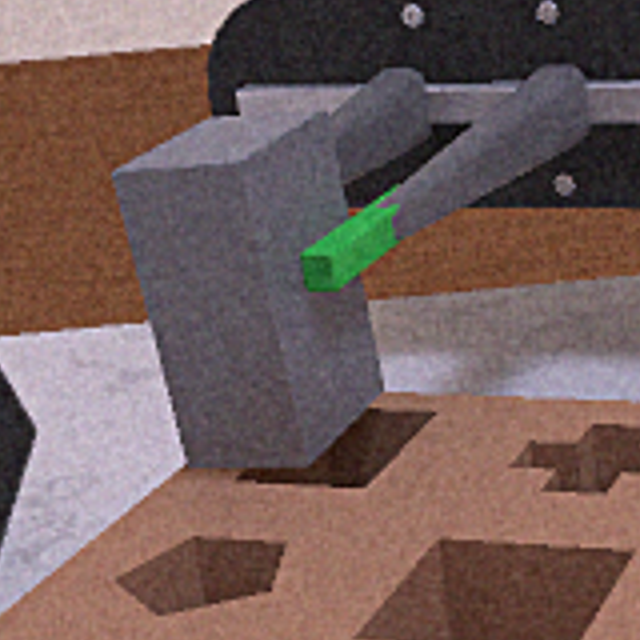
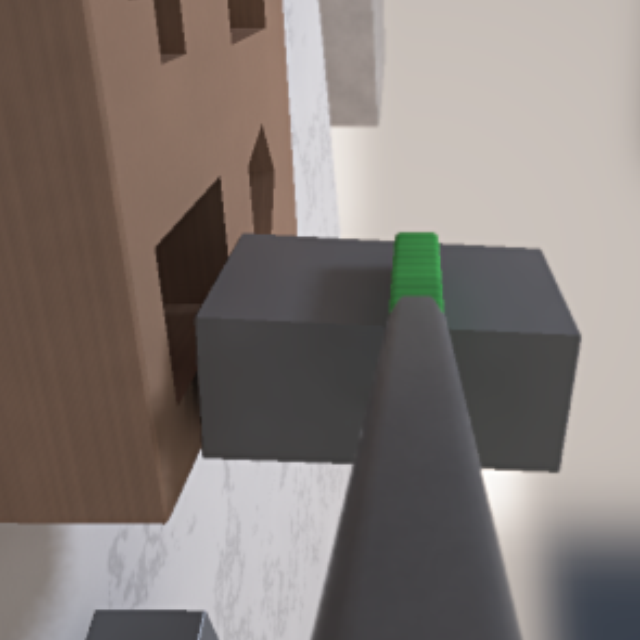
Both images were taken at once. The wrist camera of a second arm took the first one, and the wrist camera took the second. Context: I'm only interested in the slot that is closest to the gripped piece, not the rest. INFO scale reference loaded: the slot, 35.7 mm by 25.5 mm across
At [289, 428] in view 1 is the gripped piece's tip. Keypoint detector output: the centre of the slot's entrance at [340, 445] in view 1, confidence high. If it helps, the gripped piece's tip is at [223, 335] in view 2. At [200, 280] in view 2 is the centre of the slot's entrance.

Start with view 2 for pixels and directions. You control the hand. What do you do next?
Tilt the gripped piece's rear end 2° up in the image and 3° towards the camera, pivoting on its leading end. Move the gripped piece 9.1 mm up in the image and 4.1 mm towards the camera. Then slide it straight in.
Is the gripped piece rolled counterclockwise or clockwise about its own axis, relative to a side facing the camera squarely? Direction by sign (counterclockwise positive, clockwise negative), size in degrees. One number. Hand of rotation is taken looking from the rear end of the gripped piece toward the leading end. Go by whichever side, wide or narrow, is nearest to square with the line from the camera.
28
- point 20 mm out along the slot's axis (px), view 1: [325, 343]
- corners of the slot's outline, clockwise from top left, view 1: [233, 481], [319, 406], [439, 411], [363, 488]
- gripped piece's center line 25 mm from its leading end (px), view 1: [260, 302]
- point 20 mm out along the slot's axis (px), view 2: [322, 281]
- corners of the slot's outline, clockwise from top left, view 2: [220, 175], [233, 304], [177, 407], [154, 247]
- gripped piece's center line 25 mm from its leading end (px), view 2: [371, 342]
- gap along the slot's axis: 2.8 mm
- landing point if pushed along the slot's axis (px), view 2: [206, 335]
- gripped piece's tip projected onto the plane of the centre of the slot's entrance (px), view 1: [292, 442]
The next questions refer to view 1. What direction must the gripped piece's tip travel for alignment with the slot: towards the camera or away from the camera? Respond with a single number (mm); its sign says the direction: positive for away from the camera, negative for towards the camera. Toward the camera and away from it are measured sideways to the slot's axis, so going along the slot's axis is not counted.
-5.0
